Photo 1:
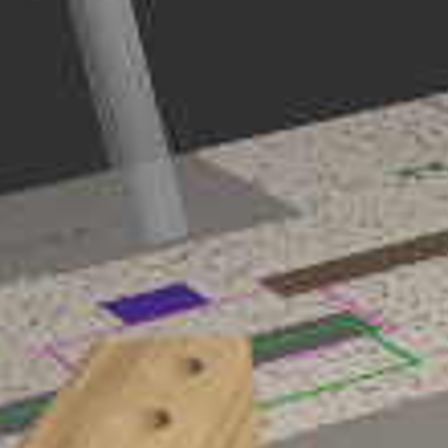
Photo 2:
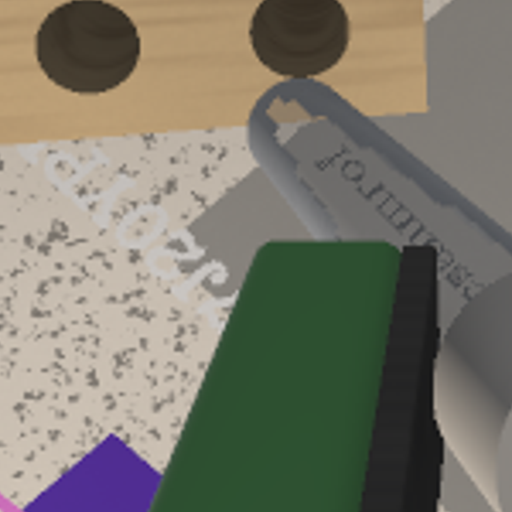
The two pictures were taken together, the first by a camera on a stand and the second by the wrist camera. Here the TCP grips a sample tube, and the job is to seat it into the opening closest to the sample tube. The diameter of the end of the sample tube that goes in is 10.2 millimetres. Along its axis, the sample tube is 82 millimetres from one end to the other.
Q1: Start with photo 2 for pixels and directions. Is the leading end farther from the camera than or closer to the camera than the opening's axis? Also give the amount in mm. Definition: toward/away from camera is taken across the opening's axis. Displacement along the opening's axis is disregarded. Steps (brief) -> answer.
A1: Photo 2: leading end at (296, 126), opening at (300, 31)
Photo 1: leading end at (161, 241), opening at (172, 368)
Let g be the gap along the axis, d the offset away from photo 2's camera, and s the offset to the right in photo 2
s ≈ 0.1 mm
In photo 2 it looks 9.4 mm out along the axis: 0.35 g + 0.94 d = 9.4
In photo 1 it looks 22.5 mm out along the axis: 0.93 g - 0.15 d + 0.35 s = 22.5
Solving: g = 24.3 mm, d = 0.9 mm
Answer: 0.9 mm farther
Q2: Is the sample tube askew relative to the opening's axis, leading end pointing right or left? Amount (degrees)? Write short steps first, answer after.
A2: Leading end at (296, 126)
50 mm back along its center line: (432, 267)
If it were straight, that would be at (280, 429)
The difference has a component of 143.7 px right
At about 14.67 px/mm, that's 143.7 / 14.67 = 9.8 mm
Its tail end leans asin(9.8 / 50) = 11° that way, so its leading end points left
Answer: 11° left
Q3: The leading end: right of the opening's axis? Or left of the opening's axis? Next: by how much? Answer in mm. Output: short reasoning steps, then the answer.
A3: Leading end at (296, 126), opening at (300, 31)
Gap along the axis ≈ 24.3 mm
Pushed straight in, it lands at (300, 39)
Its miss has a component of 0.8 px right
Scale that way ≈ 8.78 px/mm
Offset = 0.8 / 8.78 = 0.1 mm
Answer: 0.1 mm right
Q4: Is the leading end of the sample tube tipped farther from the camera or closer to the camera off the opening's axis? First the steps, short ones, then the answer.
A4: Leading end at (296, 126)
50 mm back along its center line: (432, 267)
If it were straight, that would be at (280, 429)
The difference has a component of 143.2 px closer to the camera
At about 13.12 px/mm, that's 143.2 / 13.12 = 10.9 mm
Its tail end leans asin(10.9 / 50) = 13° that way, so its leading end points farther from the camera
Answer: farther
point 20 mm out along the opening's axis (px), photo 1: (159, 264)
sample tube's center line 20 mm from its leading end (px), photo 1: (132, 130)
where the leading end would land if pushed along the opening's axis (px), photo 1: (177, 368)
